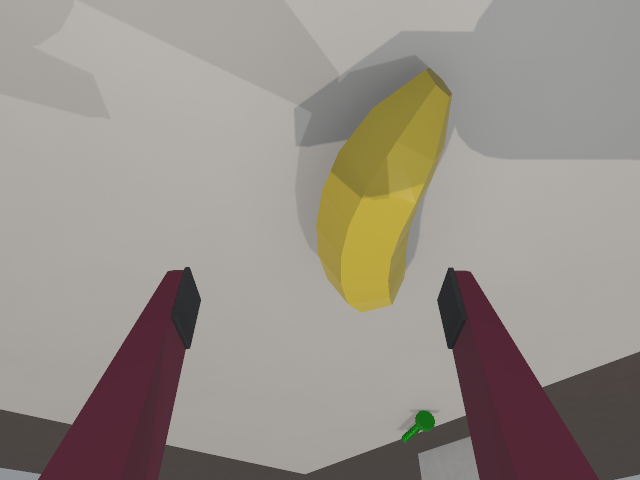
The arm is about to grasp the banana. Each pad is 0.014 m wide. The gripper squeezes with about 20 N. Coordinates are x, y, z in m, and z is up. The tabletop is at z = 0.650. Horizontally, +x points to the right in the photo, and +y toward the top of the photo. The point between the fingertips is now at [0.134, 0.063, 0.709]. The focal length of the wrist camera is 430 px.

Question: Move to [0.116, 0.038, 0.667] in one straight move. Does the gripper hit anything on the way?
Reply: Yes.

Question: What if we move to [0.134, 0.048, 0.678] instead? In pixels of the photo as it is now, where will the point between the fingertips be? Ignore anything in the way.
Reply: [319, 235]

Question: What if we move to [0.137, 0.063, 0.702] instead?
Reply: [332, 263]

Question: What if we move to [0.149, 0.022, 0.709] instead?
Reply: [364, 357]
